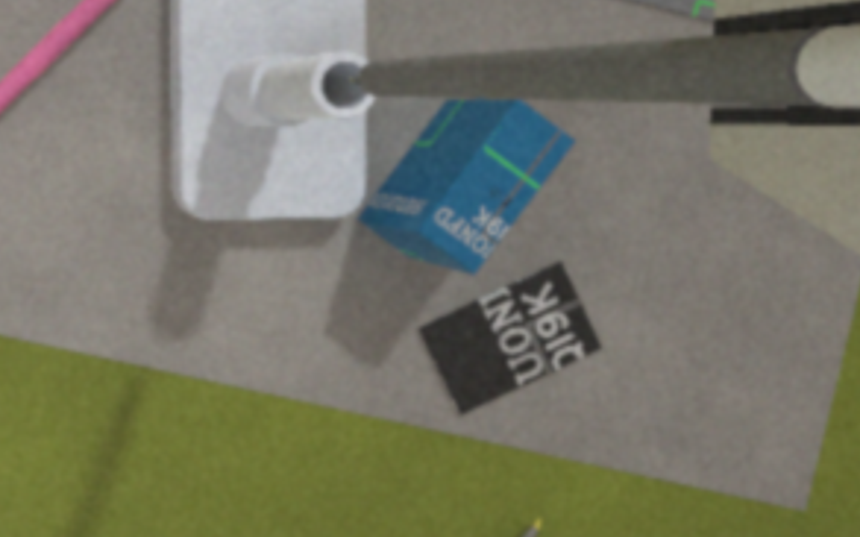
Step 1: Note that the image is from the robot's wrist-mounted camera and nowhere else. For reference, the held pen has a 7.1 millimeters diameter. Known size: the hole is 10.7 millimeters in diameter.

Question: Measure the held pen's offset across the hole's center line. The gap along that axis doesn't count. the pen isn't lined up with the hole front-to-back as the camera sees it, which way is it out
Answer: forward, toward the camera
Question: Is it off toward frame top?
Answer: Yes
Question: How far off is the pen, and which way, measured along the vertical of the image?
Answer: 1 mm toward the top
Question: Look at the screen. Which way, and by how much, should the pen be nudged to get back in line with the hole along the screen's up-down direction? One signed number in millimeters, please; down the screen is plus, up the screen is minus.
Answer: +1 mm
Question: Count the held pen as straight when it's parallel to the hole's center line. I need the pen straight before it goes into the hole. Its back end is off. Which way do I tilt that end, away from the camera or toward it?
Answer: Away from the camera.
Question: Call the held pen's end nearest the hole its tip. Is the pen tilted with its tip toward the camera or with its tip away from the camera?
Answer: It's tilted 5° with its tip away from the camera.
